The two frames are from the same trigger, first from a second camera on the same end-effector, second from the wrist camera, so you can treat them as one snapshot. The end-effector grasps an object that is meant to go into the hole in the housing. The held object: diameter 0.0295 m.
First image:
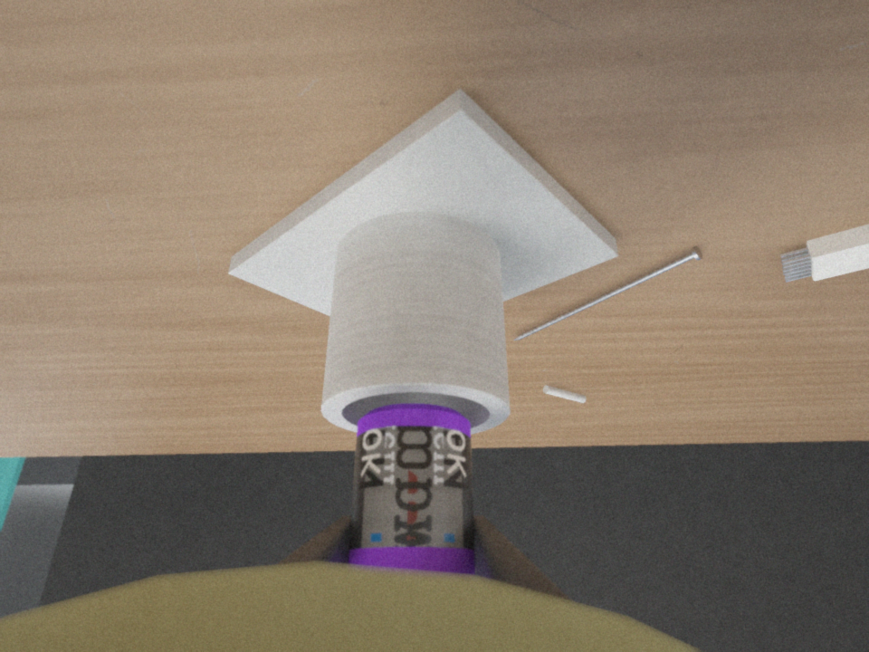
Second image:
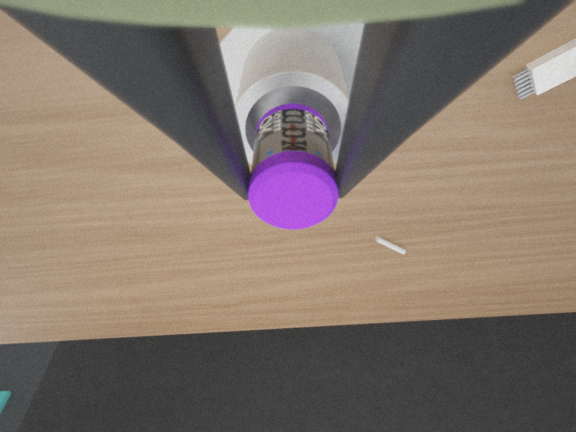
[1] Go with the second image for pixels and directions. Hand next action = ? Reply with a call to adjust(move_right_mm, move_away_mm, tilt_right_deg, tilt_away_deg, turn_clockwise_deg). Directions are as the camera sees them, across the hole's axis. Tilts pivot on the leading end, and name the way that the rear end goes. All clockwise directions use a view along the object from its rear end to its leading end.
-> adjust(0.5, -1.2, 0, 0, 0)
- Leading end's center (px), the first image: [414, 418]
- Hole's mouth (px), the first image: [416, 416]
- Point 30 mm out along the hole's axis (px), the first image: [414, 539]
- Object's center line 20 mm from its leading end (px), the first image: [413, 497]
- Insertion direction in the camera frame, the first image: [0.00, -0.90, 0.44]
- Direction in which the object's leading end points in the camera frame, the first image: [0.00, -0.90, 0.44]
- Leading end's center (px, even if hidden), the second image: [291, 134]
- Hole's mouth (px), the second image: [293, 132]
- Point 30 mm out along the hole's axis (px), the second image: [294, 179]
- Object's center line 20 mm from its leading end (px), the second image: [292, 164]
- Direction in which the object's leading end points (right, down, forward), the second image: [0.00, -0.71, 0.70]
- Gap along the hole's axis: 0.2 mm
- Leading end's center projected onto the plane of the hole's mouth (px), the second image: [291, 134]
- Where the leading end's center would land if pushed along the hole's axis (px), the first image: [414, 417]
